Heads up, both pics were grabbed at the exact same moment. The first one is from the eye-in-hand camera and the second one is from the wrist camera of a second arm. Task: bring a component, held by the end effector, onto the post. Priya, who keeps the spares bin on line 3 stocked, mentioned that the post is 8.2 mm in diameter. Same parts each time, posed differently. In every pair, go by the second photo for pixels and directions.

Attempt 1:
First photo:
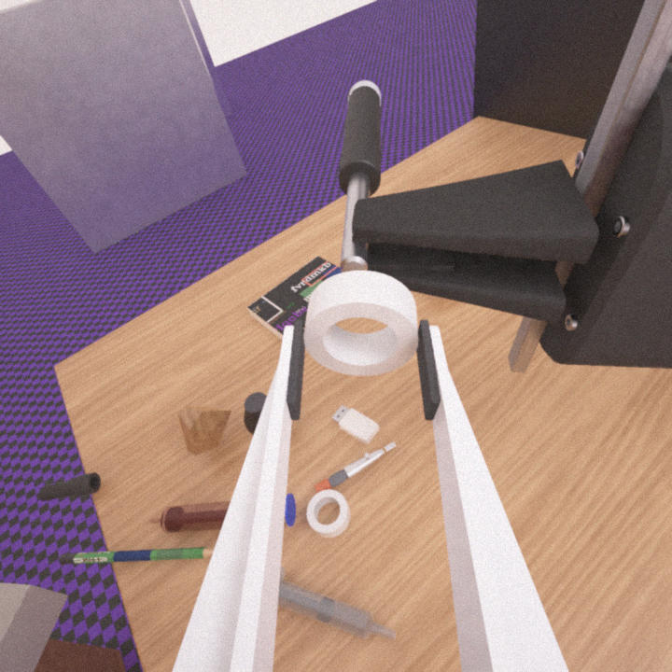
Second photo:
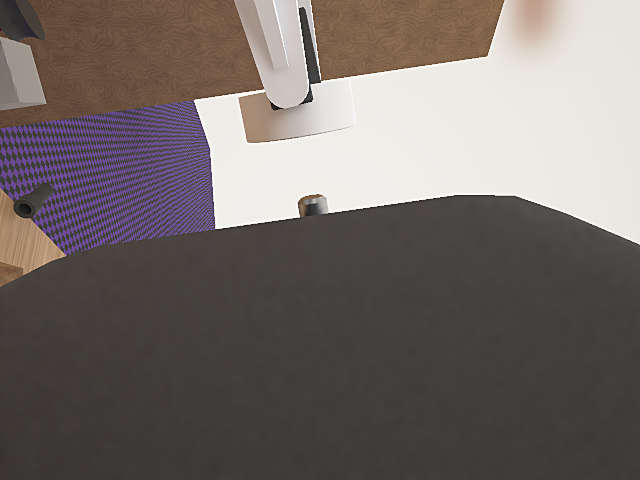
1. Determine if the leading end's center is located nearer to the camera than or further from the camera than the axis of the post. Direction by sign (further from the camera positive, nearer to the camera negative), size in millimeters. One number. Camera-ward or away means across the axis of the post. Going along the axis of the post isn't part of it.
-3.0

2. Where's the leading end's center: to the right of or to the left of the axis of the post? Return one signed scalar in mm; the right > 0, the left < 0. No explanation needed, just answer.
0.2

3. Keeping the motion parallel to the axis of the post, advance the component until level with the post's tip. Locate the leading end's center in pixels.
(312, 199)

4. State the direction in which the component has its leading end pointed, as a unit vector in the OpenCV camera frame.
[0.16, 0.95, 0.28]

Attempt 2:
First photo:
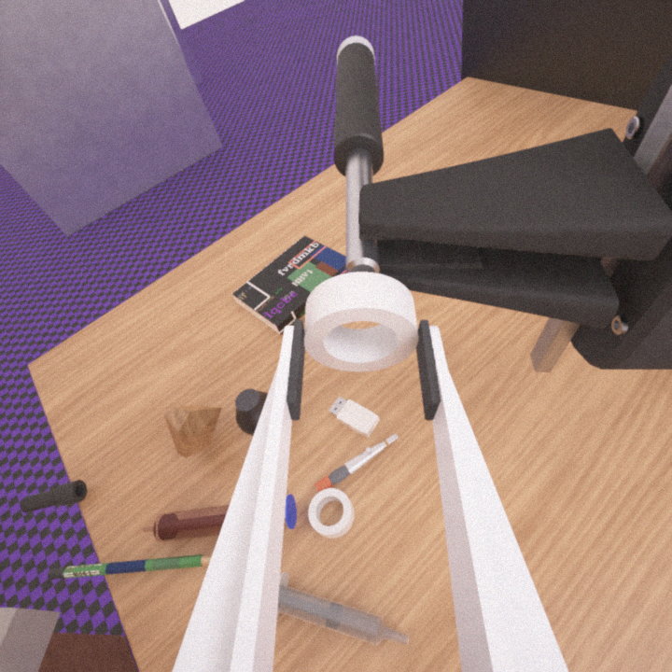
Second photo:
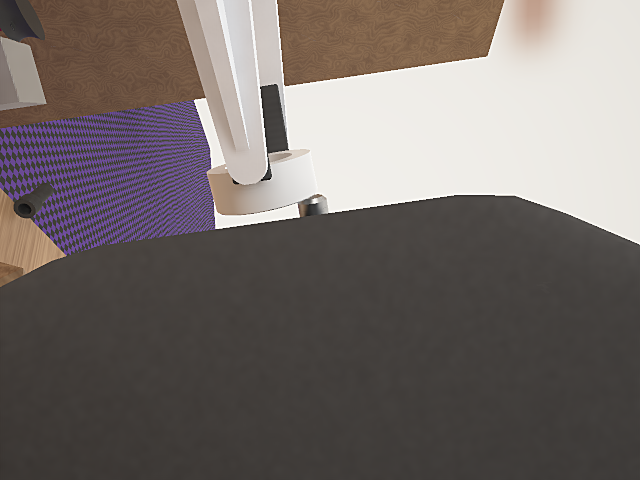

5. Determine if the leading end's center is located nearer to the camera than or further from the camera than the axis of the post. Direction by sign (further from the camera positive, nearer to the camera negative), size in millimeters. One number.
2.6

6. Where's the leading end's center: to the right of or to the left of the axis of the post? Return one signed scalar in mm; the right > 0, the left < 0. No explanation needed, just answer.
-11.9

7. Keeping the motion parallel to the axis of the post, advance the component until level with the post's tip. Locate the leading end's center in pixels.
(268, 202)

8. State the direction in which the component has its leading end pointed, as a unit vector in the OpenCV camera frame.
[0.19, 0.94, 0.29]

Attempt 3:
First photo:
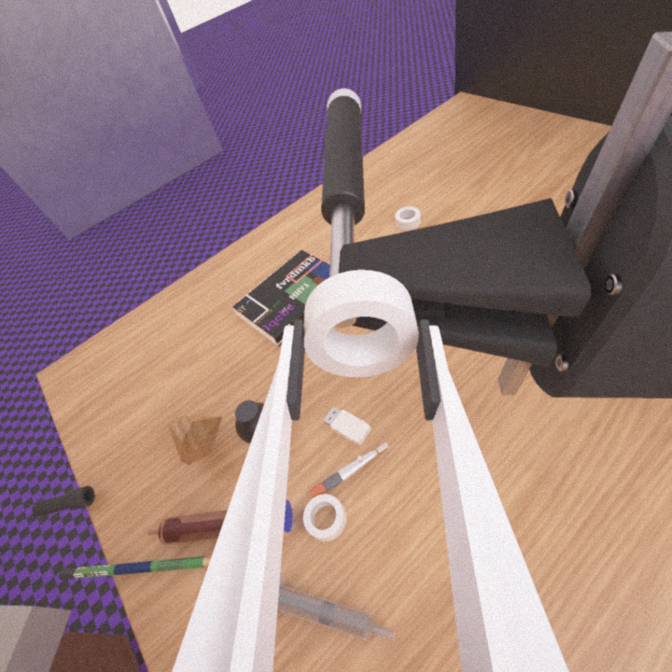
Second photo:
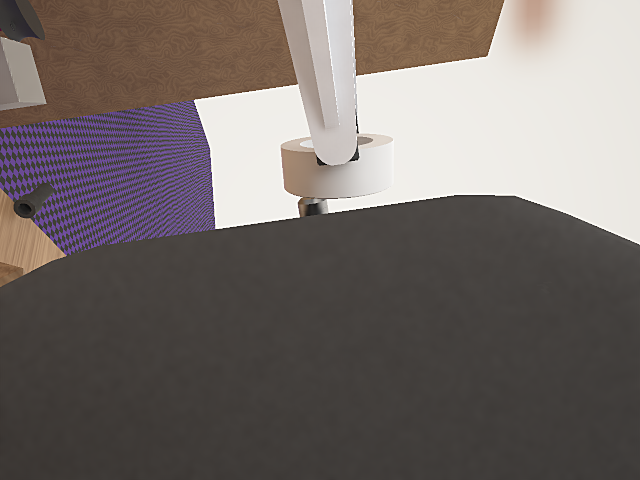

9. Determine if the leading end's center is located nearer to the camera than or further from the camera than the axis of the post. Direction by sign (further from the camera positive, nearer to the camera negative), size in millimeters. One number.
-5.3

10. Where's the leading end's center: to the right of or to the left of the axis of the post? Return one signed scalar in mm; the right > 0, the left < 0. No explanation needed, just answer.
7.6

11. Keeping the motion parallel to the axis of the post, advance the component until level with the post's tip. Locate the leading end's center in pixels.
(340, 196)

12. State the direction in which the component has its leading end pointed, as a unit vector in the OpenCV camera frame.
[0.06, 0.94, 0.35]
